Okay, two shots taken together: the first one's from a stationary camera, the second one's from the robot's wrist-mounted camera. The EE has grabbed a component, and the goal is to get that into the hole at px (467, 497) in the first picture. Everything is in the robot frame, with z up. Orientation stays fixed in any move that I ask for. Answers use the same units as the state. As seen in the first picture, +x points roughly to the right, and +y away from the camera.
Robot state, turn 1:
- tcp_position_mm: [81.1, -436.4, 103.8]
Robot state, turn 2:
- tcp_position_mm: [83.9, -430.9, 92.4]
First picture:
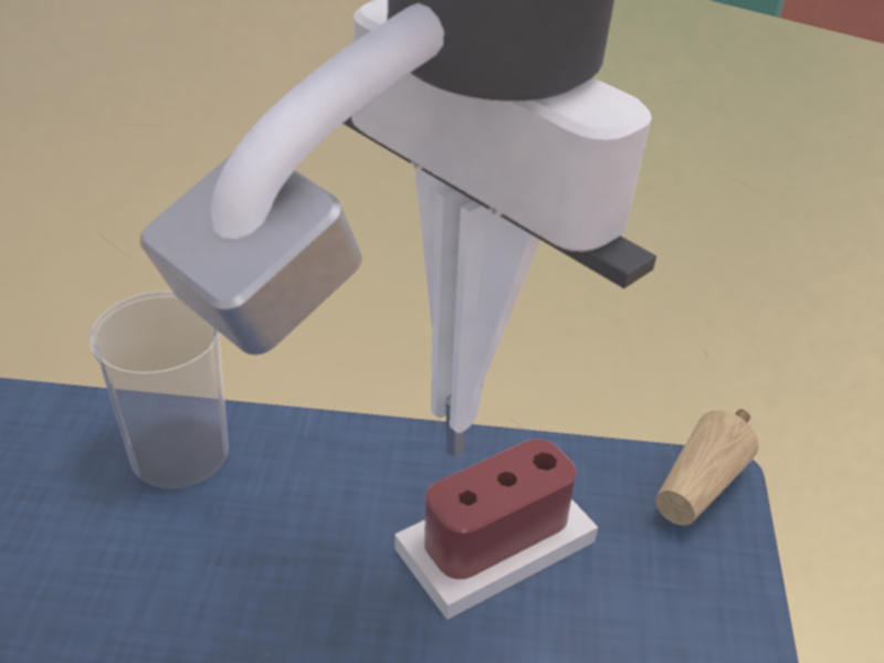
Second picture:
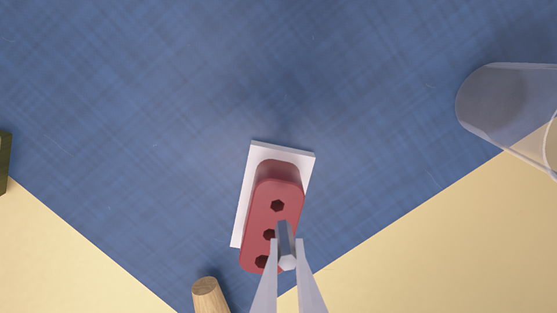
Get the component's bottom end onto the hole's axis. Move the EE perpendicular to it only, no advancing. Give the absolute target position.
[90.1, -426.3, 92.4]
